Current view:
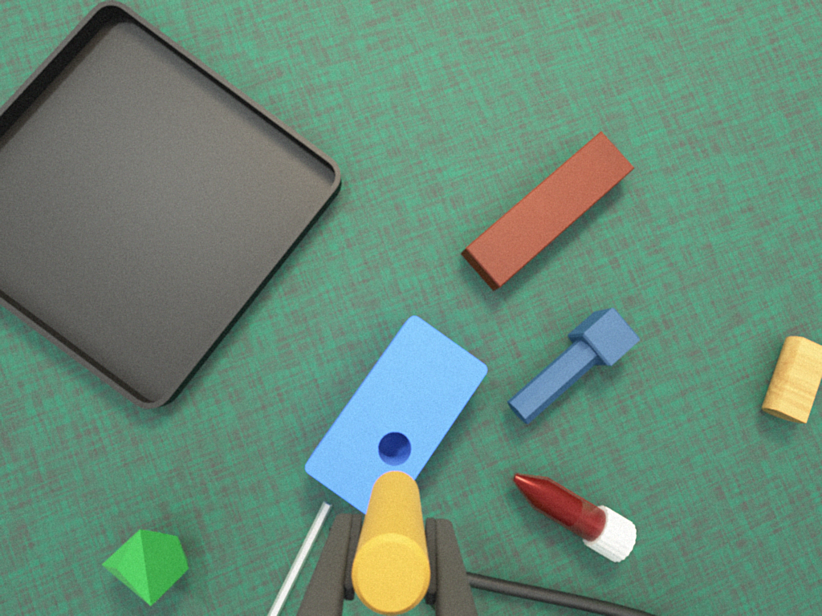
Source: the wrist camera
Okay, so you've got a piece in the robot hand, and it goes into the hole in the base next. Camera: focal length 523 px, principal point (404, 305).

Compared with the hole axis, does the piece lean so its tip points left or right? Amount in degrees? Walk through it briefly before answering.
Tip at (395, 494)
50 mm back along its center line: (392, 554)
If it were straight, that would be at (410, 559)
The difference has a component of 18.1 px left
At about 5.07 px/mm, that's 18.1 / 5.07 = 3.6 mm
Its rear end leans asin(3.6 / 50) = 4° that way, so its tip points right
Final answer: right, 4°
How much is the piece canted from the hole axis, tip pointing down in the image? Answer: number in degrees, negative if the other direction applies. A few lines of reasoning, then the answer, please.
Tip at (395, 494)
50 mm back along its center line: (392, 554)
If it were straight, that would be at (410, 559)
The difference has a component of 4.4 px up in the image
At about 5.3 px/mm, that's 4.4 / 5.3 = 0.8 mm
Its rear end leans asin(0.8 / 50) = 1° that way, so its tip points down in the image
Final answer: +1
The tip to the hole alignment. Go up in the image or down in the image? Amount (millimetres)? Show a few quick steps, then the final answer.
Tip at (395, 494), hole at (394, 448)
Gap along the axis ≈ 73.8 mm
Pushed straight in, it lands at (385, 450)
Its miss has a component of 2.0 px down in the image
Scale that way ≈ 2.37 px/mm
Offset = 2.0 / 2.37 = 0.8 mm
Final answer: up, 0.8 mm
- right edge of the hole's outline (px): (411, 448)
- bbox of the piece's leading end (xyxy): [375, 473, 415, 515]
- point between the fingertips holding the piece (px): (393, 522)
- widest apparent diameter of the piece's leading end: 42 px
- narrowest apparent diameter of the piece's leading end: 40 px
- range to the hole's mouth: 23.5 cm
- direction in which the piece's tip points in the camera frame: [0.00, 0.12, 0.99]
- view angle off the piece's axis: 13°
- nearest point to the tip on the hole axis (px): (409, 491)
